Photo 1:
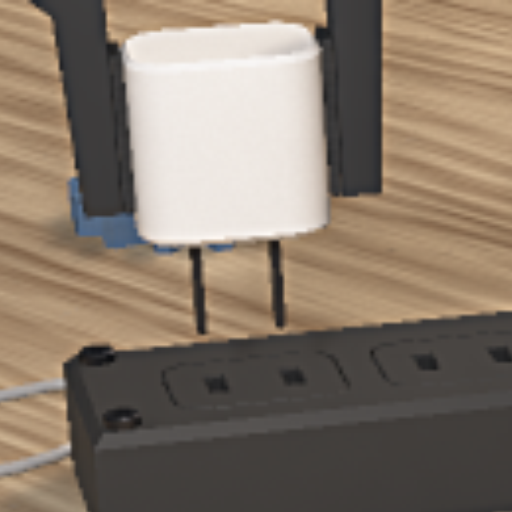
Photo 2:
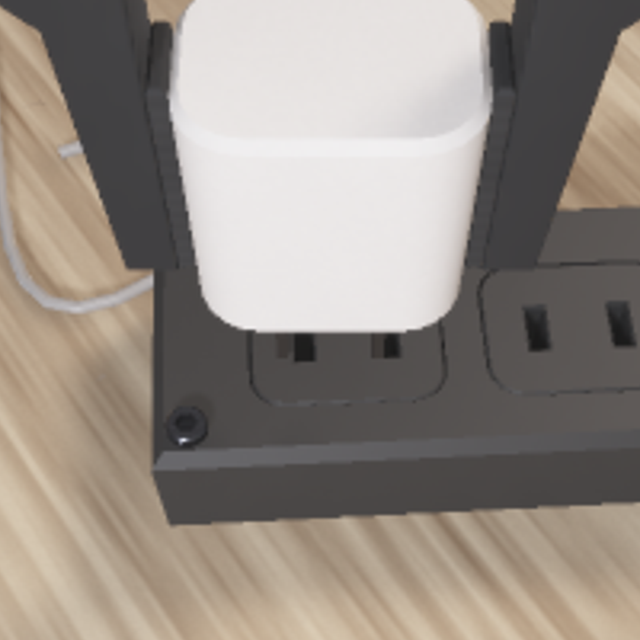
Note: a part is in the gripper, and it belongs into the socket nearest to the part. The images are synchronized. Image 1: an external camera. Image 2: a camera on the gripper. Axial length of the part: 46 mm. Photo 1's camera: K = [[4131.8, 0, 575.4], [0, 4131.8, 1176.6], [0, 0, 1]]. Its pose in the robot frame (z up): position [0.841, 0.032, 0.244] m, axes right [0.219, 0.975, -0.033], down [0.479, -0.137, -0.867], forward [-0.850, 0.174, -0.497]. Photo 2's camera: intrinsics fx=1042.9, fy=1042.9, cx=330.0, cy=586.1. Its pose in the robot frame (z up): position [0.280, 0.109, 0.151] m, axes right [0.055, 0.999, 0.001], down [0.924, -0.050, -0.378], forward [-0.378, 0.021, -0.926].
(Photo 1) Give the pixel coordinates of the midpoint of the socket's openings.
(254, 380)
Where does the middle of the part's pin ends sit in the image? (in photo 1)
(240, 326)
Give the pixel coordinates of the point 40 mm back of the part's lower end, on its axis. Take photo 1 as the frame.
(221, 78)
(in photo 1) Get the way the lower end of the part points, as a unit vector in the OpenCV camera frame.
[0.03, 0.87, 0.50]
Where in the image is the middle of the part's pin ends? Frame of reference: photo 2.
(330, 340)
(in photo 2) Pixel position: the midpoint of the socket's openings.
(345, 336)
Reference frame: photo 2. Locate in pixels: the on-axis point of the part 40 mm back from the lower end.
(330, 103)
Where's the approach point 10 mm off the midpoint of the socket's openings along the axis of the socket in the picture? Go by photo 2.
(346, 294)
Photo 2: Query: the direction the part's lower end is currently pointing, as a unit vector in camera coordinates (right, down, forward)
[0.00, 0.38, 0.93]
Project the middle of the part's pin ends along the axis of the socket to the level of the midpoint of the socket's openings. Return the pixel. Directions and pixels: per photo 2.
(330, 391)
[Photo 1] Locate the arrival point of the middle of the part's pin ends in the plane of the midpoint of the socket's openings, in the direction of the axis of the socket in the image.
(246, 400)
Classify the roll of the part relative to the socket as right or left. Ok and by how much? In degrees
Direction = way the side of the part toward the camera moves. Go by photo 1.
Left, 3°
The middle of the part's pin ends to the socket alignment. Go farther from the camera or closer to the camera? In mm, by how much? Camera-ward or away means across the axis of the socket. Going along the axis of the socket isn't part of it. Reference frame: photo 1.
Farther, 10 mm
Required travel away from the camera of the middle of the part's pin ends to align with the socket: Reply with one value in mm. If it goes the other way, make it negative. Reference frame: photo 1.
10
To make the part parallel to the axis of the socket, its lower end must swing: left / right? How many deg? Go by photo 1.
0°
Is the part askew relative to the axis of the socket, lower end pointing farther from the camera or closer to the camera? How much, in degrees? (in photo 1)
0°
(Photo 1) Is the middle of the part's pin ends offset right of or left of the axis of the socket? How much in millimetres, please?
Left, 2 mm
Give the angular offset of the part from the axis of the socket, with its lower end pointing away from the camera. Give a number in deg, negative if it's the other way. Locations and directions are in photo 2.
0
